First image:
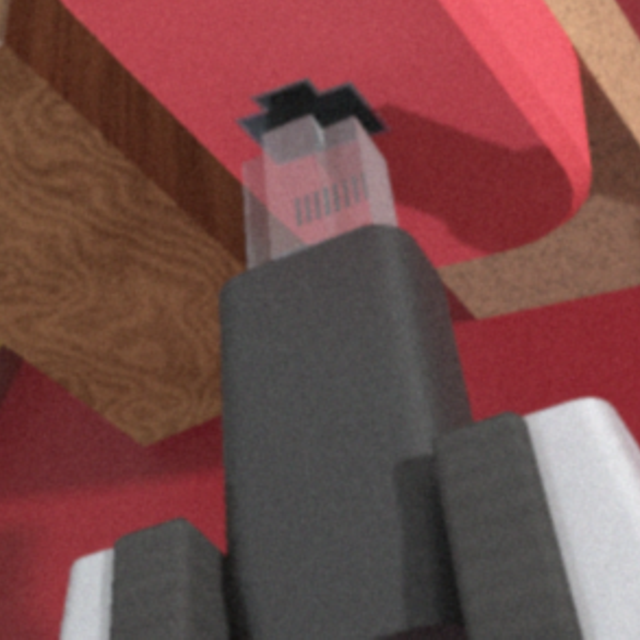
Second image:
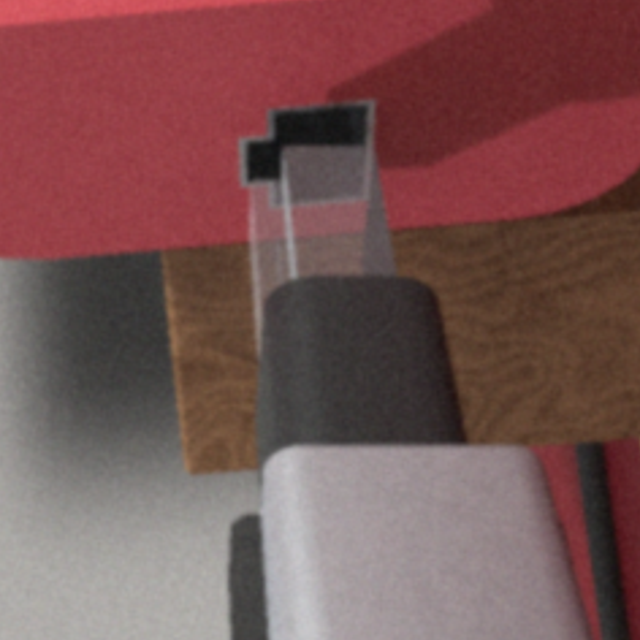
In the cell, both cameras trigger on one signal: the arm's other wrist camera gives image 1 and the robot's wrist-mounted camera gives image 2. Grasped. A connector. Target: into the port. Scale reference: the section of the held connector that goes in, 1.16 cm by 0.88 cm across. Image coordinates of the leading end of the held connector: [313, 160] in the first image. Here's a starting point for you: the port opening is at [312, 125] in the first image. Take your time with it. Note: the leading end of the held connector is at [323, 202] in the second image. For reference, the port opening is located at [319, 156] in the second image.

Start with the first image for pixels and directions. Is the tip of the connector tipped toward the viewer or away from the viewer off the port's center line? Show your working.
If it were straight, the connector would be seen about 53° from end-on
It's seen about 45° from end-on
Its rear end leans 53 - 45 = 8° toward the viewer, so its tip points away from the viewer
Final answer: Away
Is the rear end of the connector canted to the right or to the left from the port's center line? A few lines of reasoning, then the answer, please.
Tip at [313, 160]
30 mm back along its center line: [349, 448]
If it were straight, that would be at [288, 474]
The difference has a component of 57.5 px to the right
At about 13.54 px/mm, that's 57.5 / 13.54 = 4.2 mm
Its rear end leans asin(4.2 / 30) = 8° that way, so its tip points to the left
Final answer: Right
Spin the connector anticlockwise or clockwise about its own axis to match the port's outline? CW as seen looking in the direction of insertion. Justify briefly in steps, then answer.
Across its tip, its midline runs from [258, 182] to [369, 137]
Matched to the port, that would run from [261, 185] to [367, 134]
So it's rolled about 4° clockwise
Final answer: Anticlockwise
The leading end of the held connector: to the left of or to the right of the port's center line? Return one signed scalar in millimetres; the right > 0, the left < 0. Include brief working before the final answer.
Tip at [313, 160], port at [312, 125]
Gap along the axis ≈ 4.7 mm
Pushed straight in, it lands at [316, 121]
Its miss has a component of 3.7 px to the right
Scale that way ≈ 10.42 px/mm
Offset = 3.7 / 10.42 = 0.4 mm
Final answer: +0.4
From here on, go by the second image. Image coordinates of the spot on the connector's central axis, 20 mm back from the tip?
[351, 421]
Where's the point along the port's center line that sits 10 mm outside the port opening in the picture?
[337, 266]
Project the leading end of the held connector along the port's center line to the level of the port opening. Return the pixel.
[315, 151]
